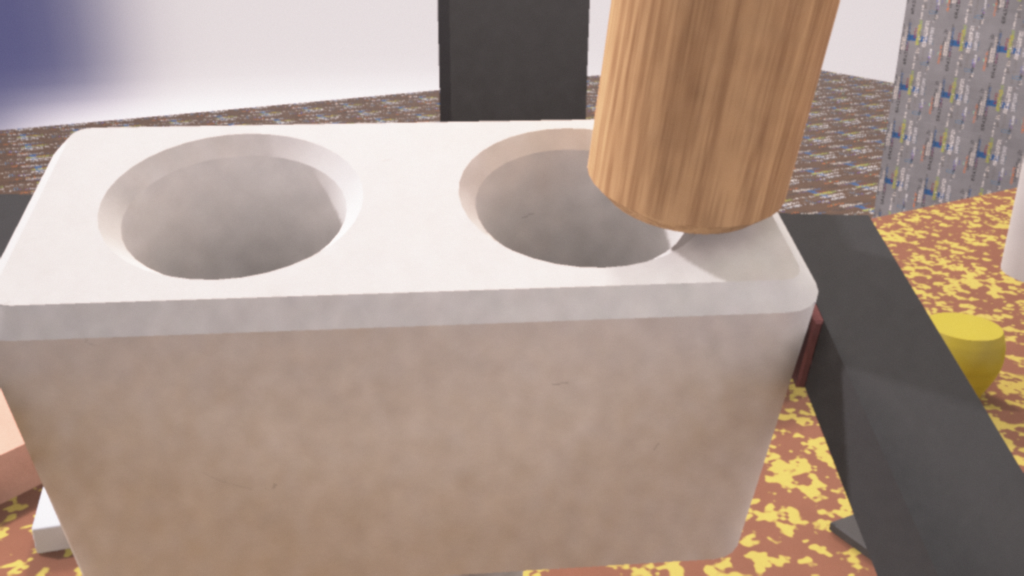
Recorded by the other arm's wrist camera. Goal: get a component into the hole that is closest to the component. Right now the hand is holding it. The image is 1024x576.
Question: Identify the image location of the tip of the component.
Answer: (682, 193)
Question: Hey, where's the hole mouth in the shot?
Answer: (582, 191)
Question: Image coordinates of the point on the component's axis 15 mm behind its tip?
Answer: (710, 61)
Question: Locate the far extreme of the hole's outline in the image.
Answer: (594, 137)
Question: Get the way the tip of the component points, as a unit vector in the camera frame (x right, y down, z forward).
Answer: [-0.08, 0.83, 0.56]
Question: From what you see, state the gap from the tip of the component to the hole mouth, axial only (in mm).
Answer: 1.1 mm
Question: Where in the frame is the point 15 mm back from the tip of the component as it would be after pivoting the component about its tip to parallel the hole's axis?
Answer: (705, 67)
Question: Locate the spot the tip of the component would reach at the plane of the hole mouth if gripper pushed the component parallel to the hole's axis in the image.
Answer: (680, 202)
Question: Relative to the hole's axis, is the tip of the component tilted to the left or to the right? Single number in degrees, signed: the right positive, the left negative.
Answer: -1.5
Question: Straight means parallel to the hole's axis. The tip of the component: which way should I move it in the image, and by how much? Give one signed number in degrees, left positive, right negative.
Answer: -1.5°
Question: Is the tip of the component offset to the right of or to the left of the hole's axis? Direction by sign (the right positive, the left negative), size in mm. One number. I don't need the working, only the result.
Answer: 10.9
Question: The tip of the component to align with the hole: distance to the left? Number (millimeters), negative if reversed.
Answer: 10.9
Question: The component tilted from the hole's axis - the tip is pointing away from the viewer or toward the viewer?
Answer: Toward
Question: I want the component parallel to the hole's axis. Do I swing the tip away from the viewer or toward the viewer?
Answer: Away
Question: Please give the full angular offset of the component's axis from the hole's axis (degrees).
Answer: 6.5°
